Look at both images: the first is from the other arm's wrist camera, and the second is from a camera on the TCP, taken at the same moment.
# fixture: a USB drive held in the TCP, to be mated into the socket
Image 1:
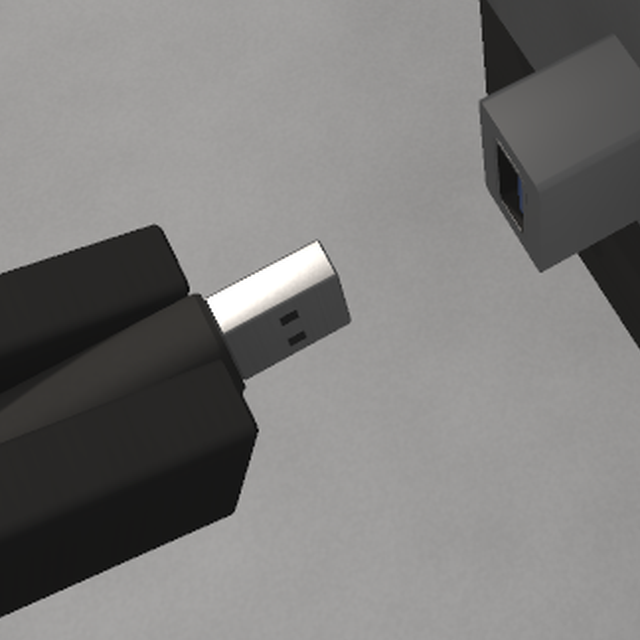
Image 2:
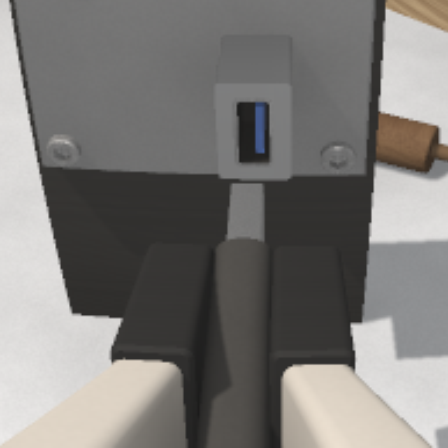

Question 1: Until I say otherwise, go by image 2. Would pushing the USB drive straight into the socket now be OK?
Yes. It's lined up and straight, so guide it straight in.
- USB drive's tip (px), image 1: (336, 281)
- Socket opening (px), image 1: (510, 189)
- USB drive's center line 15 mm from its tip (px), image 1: (195, 356)
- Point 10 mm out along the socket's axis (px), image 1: (424, 235)
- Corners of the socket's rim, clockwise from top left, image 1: (496, 140), (522, 180), (524, 235), (500, 197)
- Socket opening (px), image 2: (253, 133)
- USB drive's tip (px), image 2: (248, 213)
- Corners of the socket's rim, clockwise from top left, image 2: (236, 101), (269, 101), (270, 163), (239, 163)
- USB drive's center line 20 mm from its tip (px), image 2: (242, 318)
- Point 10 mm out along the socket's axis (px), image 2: (251, 171)
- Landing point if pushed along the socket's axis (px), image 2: (253, 132)
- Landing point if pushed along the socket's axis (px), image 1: (510, 188)
